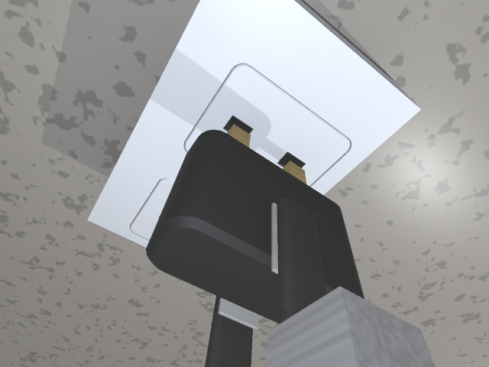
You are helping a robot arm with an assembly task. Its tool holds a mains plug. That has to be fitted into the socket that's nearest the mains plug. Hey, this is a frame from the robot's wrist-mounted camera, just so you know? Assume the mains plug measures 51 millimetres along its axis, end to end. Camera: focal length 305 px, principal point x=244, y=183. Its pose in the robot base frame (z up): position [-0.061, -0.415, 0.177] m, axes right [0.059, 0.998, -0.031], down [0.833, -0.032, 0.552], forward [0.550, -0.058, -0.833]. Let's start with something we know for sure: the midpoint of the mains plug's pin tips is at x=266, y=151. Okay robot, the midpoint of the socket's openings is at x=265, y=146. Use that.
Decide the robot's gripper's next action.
It's lined up and straight, so push it straight in.
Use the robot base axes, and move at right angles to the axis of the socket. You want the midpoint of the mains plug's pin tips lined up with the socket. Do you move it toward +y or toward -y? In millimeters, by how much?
0 mm
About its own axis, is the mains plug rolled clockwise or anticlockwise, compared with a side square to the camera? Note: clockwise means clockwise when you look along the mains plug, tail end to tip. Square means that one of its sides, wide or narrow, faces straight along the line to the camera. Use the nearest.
Clockwise
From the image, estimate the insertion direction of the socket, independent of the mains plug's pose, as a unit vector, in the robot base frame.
[-0.06, 0.04, -1.00]
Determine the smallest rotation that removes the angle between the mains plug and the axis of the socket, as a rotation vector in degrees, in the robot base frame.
[0, 0, 0]
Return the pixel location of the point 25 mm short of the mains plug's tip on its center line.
x=265, y=201
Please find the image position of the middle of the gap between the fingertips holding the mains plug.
x=265, y=235
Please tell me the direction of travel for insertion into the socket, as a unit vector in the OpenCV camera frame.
[0.07, -0.60, 0.80]
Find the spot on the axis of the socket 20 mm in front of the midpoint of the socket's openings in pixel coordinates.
x=264, y=182
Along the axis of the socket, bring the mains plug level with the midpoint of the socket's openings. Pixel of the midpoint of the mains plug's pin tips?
x=267, y=146
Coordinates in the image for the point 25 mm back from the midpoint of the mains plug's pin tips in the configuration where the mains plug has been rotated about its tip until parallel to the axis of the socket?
x=265, y=201
